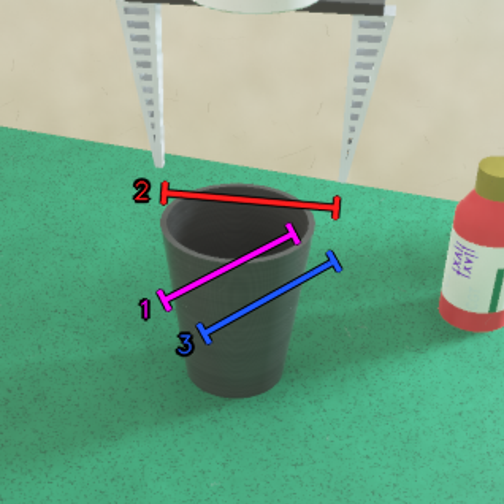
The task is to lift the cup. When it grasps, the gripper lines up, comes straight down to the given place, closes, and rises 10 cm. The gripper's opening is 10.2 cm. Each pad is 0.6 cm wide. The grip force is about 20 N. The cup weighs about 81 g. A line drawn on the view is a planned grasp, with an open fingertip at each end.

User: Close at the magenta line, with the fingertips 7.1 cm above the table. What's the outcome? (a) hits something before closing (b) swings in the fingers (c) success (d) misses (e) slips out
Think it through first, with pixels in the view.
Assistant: Open fingertips: (164, 300) and (292, 233)
Way in: clear.
The fingers overlap it by 3.2 cm from their tips.
Width at the pads: 8.3 cm
Once gripped, the pads press on it head-on.
Weight: about 81 g
Center of mass: (236, 301), 0.5 cm horizontally from the middle of where it's gripped
The pads can hold that.
Answer: c
